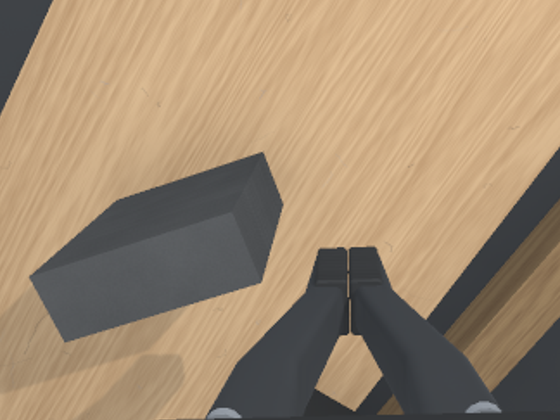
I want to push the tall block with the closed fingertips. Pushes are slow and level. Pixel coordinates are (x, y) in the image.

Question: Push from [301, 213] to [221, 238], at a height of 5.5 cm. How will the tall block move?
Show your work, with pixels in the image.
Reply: In the image, it goes mostly left.
The center of mass is at [176, 234]. Projected to the push's height, it's at [161, 256].
The push's line passes through the center of mass.
Pushing left, through the center of mass, slides it with almost no turn.
Answer: It slides along with almost no turn.
